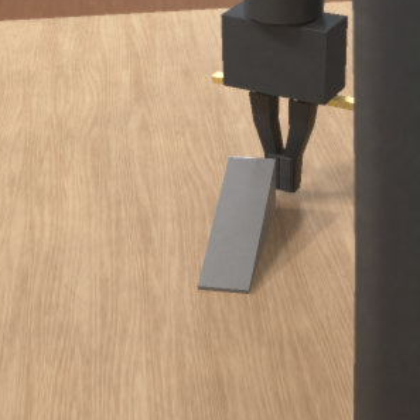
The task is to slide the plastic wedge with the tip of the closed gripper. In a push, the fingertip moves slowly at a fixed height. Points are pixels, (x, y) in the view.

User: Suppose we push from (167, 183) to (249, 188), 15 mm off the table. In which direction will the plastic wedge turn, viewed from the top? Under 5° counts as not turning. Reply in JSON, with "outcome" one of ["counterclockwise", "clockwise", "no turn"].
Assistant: {"outcome": "clockwise"}

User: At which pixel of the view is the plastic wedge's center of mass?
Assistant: (243, 217)
